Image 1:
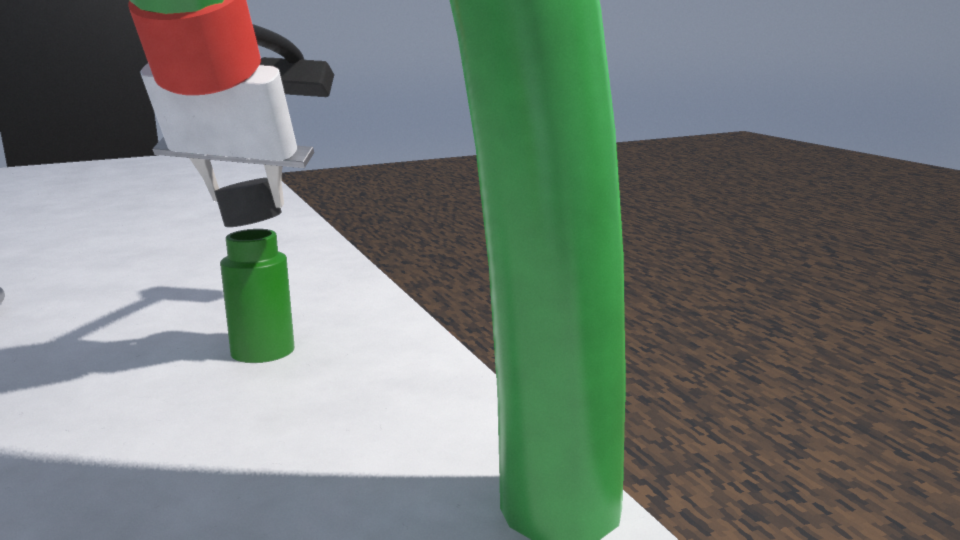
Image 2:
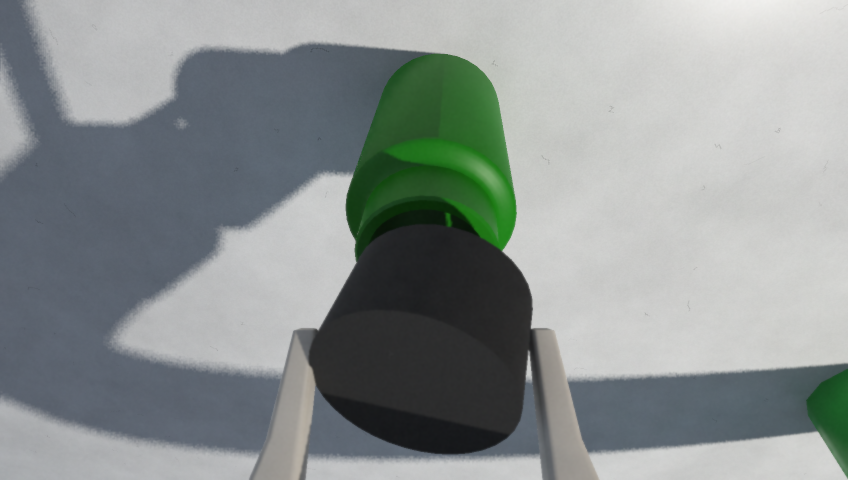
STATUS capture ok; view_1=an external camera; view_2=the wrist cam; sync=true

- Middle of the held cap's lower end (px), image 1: x=253, y=219
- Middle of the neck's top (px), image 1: x=251, y=234
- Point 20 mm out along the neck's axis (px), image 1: x=248, y=209
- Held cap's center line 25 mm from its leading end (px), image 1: x=244, y=187
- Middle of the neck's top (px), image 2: x=426, y=259
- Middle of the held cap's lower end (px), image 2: x=440, y=298
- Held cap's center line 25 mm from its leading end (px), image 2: x=414, y=380
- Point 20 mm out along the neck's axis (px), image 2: x=422, y=313
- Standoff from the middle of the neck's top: 13.1 mm
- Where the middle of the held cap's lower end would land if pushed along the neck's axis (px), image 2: x=442, y=264
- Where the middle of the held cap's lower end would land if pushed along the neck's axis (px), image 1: x=254, y=235
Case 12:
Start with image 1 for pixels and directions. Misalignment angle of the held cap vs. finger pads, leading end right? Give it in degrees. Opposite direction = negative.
14
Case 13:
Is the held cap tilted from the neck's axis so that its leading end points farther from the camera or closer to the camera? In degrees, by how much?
Closer, 5°
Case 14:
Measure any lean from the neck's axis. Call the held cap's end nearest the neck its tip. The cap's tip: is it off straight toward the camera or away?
Toward, by 5°.
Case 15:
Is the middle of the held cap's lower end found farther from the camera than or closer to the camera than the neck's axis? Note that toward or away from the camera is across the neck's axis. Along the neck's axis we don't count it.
Closer
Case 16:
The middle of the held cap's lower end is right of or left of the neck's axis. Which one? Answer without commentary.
Right
